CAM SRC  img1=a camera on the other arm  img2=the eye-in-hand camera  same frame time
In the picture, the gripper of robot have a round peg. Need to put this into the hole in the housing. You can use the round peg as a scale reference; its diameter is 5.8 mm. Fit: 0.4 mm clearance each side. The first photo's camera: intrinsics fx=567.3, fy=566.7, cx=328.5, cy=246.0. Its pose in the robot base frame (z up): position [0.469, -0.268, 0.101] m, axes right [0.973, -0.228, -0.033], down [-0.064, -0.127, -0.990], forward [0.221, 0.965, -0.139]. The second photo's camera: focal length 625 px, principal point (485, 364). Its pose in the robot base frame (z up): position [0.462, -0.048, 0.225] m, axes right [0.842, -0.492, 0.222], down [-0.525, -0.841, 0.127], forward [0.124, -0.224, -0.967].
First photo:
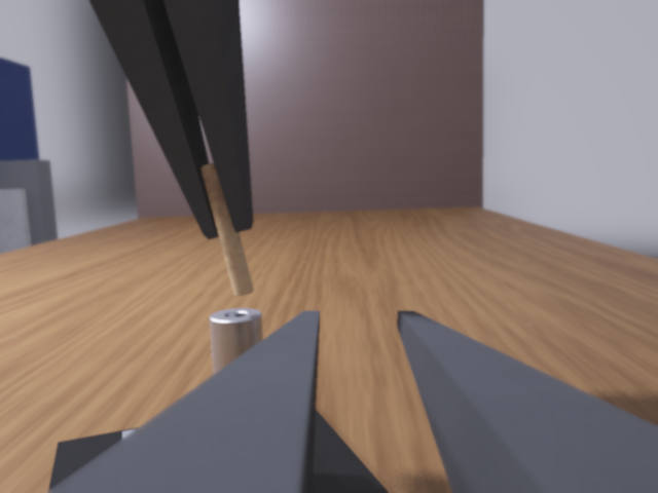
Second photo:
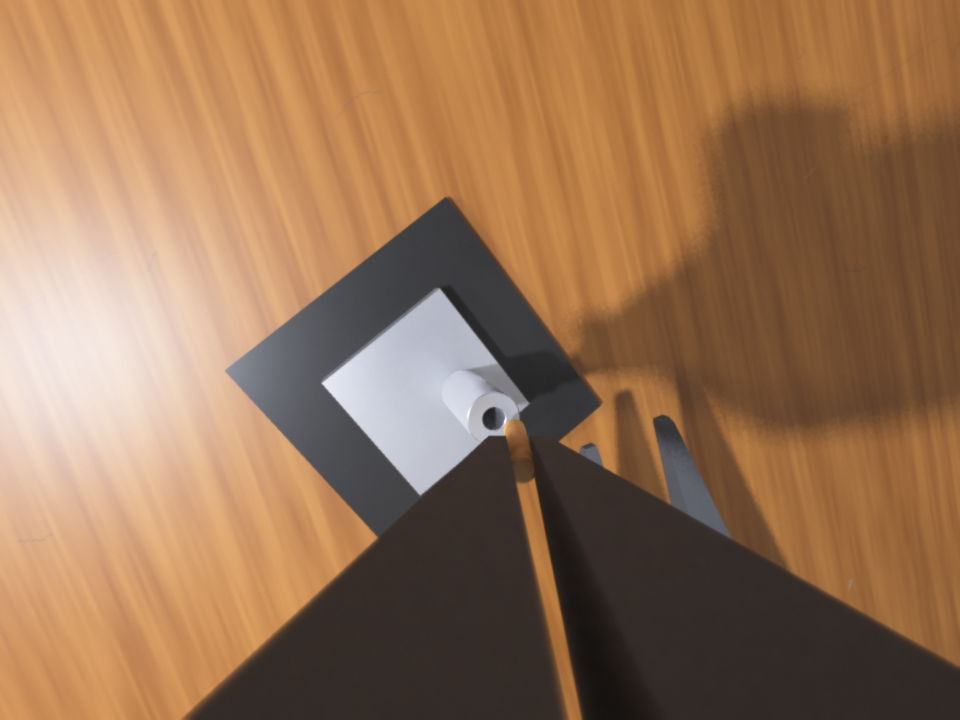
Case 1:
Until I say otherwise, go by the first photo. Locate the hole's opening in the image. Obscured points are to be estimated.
(235, 314)

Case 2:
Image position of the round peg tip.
(244, 294)

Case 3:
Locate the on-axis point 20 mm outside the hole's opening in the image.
(232, 247)

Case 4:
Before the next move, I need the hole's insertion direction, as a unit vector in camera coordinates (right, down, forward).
[0.03, 0.99, 0.14]

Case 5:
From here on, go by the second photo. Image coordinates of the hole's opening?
(493, 418)

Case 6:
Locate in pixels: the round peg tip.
(514, 429)

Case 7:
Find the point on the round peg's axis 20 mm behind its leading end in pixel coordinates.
(518, 448)

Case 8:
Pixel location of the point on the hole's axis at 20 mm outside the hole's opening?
(512, 435)

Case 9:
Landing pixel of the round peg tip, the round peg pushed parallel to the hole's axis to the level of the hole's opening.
(508, 423)

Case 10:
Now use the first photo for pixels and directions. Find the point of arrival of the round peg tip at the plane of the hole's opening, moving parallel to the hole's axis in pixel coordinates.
(245, 316)

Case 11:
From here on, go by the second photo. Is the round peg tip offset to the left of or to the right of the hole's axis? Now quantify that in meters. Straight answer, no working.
0.004 m right

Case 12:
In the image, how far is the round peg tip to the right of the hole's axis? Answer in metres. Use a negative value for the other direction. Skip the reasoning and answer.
+0.004

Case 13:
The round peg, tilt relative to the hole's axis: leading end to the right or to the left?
Right

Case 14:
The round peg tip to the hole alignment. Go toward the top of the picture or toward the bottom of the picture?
Up

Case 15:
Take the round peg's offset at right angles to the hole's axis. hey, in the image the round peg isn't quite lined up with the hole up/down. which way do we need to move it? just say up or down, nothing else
up

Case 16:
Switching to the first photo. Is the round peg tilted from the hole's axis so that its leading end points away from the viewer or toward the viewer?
Toward

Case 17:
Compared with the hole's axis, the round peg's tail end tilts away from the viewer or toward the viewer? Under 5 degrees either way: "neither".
Away
